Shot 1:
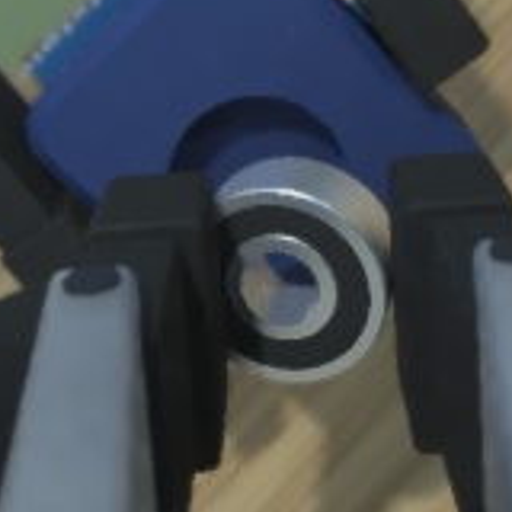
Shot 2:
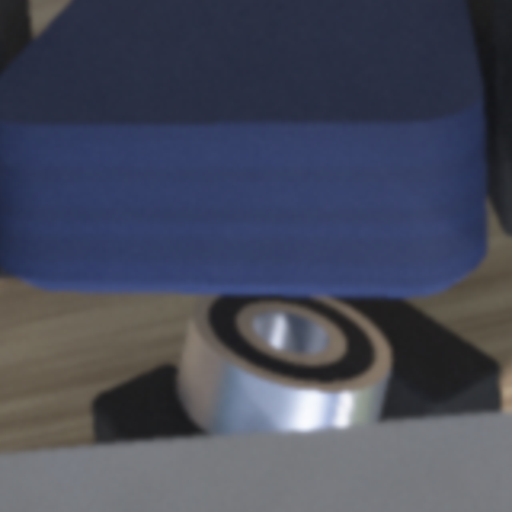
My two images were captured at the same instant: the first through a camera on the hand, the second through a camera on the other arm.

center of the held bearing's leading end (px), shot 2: (291, 331)
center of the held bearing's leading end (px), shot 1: (300, 251)
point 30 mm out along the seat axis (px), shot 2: (258, 408)
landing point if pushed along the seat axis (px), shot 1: (296, 182)
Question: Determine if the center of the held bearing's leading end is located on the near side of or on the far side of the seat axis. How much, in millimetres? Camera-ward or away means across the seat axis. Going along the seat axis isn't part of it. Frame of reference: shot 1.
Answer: 0 mm
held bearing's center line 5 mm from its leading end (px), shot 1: (288, 273)
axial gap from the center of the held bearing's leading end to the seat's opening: 23 mm
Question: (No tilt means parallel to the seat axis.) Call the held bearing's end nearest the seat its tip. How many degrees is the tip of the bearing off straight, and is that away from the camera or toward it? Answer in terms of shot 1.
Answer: 5°, toward the camera
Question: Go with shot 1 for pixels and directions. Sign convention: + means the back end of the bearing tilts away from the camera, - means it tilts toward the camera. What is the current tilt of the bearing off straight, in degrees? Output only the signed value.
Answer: +5
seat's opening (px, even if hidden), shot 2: (241, 152)
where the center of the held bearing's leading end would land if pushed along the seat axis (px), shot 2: (279, 139)
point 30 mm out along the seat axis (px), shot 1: (254, 281)
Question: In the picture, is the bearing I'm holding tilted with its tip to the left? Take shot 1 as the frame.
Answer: No
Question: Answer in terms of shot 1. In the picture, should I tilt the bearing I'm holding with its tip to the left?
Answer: Yes
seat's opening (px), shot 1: (258, 184)
